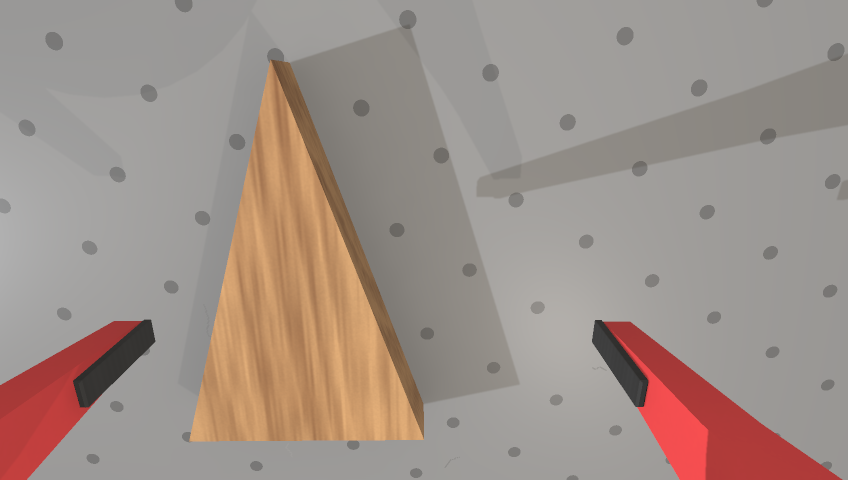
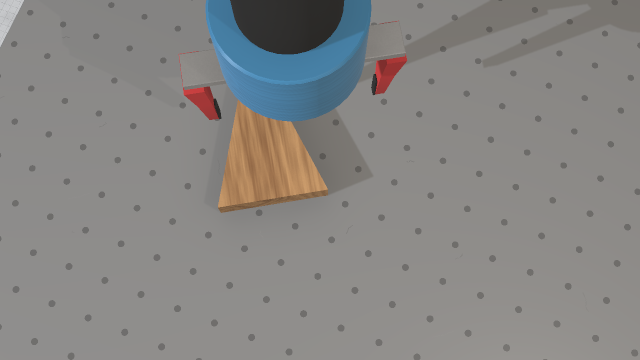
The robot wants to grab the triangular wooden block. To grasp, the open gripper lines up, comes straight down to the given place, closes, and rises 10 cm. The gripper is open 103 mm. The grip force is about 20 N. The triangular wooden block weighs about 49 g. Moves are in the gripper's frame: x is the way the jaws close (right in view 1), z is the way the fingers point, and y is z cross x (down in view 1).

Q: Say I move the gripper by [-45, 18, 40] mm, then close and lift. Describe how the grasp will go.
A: It's held firmly, and lifts cleanly.

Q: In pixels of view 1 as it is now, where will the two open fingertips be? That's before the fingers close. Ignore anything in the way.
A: [91, 317] and [407, 317]

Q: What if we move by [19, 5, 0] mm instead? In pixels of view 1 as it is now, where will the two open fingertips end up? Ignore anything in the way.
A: [238, 348] and [668, 348]

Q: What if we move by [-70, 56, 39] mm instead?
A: [40, 415] and [335, 414]

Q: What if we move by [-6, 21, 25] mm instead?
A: [193, 348] and [536, 348]

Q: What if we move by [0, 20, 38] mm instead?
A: [227, 325] and [544, 325]
